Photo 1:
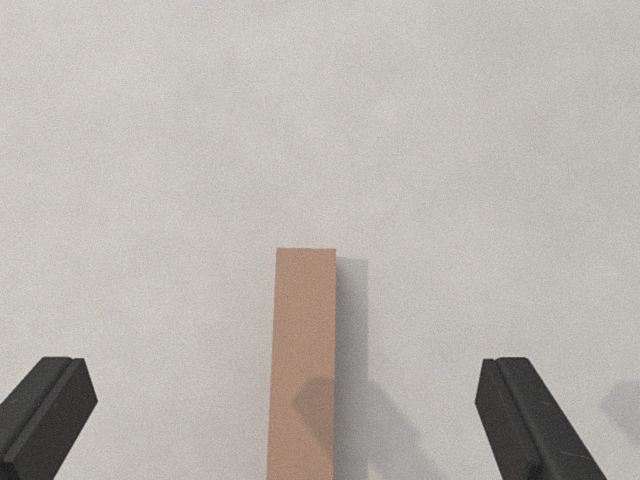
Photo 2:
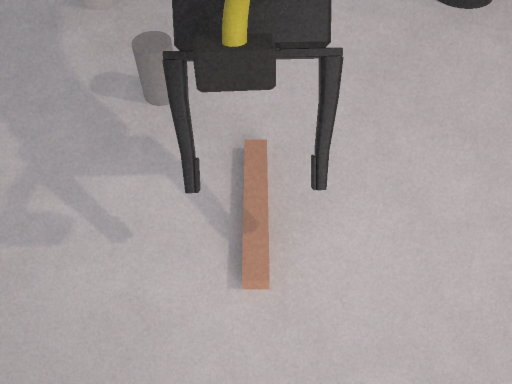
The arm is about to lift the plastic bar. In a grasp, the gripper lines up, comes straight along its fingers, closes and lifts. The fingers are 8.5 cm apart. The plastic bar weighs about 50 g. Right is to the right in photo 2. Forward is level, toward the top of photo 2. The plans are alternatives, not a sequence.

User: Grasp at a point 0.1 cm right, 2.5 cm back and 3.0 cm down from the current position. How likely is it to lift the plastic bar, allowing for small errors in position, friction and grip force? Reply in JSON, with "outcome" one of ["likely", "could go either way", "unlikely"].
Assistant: {"outcome": "unlikely"}

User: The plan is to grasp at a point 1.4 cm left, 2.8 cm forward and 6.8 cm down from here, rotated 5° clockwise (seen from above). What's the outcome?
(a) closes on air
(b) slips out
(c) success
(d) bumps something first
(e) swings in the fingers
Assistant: c

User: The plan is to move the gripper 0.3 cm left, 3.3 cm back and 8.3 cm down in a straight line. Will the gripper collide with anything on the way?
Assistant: Yes

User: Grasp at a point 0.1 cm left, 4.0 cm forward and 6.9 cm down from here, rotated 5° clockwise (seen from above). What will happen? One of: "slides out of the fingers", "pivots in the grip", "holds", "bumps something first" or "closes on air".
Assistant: holds

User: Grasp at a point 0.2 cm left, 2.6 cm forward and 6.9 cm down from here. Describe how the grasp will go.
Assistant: It's held firmly, and lifts cleanly.

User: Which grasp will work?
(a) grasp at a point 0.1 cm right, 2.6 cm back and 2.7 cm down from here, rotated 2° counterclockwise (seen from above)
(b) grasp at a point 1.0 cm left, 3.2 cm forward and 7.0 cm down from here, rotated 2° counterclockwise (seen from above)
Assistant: (b)

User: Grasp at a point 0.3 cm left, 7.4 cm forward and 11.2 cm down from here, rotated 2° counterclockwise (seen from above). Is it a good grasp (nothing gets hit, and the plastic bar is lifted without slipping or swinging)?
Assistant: No

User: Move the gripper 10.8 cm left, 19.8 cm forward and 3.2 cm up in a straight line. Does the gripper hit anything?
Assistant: No
